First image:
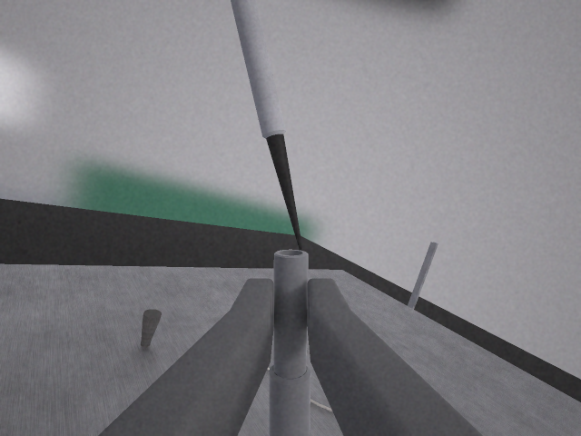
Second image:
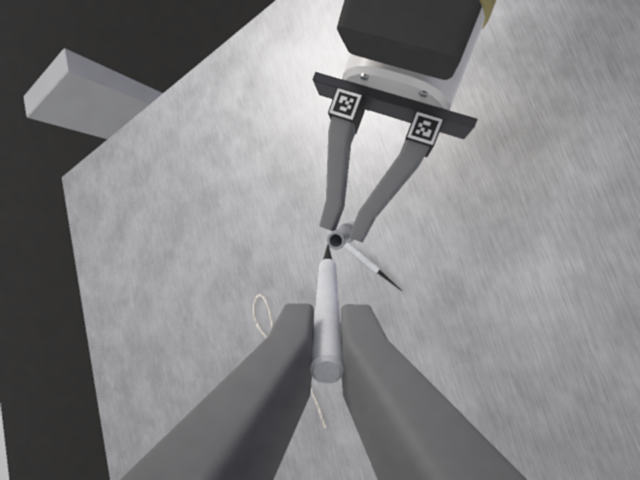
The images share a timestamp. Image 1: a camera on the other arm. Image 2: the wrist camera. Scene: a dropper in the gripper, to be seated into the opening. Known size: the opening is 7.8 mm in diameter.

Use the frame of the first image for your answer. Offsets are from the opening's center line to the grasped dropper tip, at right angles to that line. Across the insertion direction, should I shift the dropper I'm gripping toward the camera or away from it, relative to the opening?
I should shift it toward the camera.

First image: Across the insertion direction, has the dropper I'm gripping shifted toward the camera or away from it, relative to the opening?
It has shifted away from the camera.

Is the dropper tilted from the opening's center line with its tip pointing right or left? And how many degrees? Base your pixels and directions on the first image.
14° right

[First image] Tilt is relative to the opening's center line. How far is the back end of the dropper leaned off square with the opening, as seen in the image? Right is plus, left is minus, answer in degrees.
-14°

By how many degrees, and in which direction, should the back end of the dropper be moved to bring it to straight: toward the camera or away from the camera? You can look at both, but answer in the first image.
2°, toward the camera
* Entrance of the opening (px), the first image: (291, 252)
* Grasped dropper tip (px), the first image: (301, 249)
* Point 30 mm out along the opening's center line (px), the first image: (292, 159)
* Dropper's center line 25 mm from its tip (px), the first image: (284, 177)
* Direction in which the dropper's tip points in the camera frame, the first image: [0.23, 0.97, 0.06]
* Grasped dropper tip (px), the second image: (327, 245)
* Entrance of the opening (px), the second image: (335, 240)
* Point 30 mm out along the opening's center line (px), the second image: (324, 248)
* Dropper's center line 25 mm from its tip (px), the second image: (327, 257)
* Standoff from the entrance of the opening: 0.3 mm
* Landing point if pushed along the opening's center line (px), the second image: (328, 245)
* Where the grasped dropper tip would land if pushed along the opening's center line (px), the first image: (301, 250)

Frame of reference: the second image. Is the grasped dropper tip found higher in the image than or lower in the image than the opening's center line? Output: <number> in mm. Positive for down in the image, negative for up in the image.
2.9

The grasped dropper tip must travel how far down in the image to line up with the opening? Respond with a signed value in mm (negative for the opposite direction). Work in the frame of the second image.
-2.9
